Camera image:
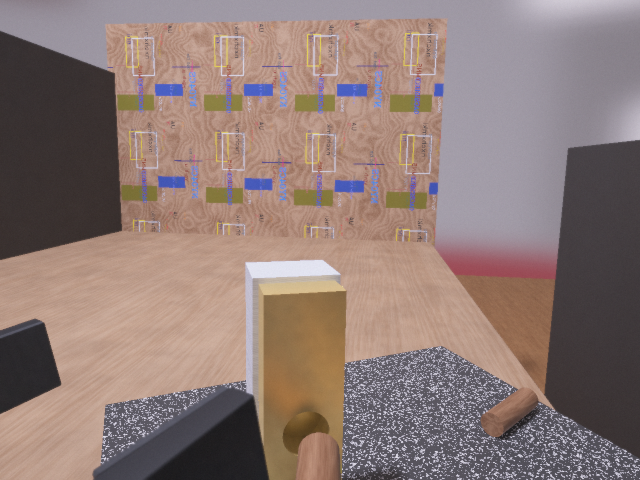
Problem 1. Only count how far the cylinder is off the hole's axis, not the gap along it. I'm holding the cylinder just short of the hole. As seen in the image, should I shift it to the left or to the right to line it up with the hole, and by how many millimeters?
To the left, 2.2 mm
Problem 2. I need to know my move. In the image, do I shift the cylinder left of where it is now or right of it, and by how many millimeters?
Left of it, 2.2 mm
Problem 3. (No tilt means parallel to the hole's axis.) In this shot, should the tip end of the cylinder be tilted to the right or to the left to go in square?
It should be tilted to the left.
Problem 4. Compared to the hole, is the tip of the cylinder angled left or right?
Right.
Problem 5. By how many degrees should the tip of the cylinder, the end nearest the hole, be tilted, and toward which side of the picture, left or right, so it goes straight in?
14.1° to the left
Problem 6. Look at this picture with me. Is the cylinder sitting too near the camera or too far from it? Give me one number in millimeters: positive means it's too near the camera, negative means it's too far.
-1.4 mm
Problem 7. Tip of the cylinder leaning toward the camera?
No
